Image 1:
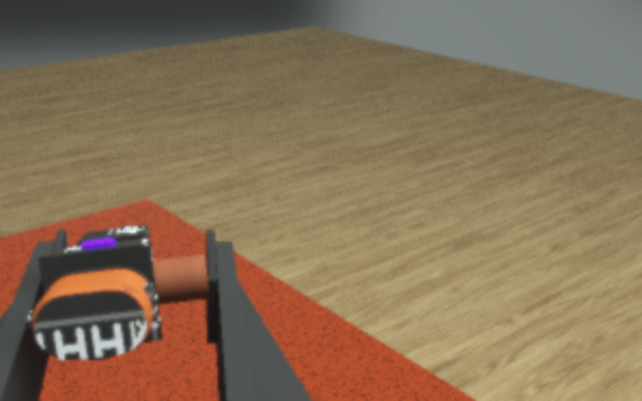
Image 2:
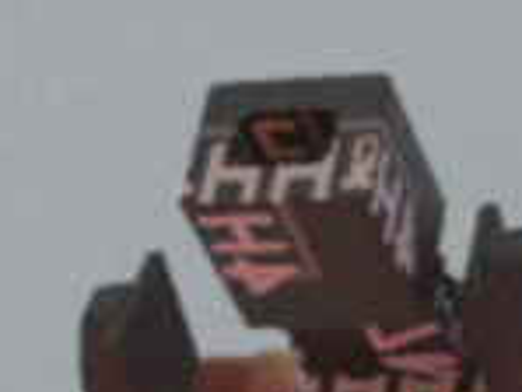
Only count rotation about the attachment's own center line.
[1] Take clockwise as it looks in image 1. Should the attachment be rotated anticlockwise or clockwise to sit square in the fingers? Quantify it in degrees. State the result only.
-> Clockwise, 6.9°
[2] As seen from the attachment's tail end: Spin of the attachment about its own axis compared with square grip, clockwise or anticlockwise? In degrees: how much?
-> Anticlockwise, 6.9°
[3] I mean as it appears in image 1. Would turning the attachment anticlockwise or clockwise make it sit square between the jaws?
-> Clockwise
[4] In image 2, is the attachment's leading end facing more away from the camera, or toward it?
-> Toward
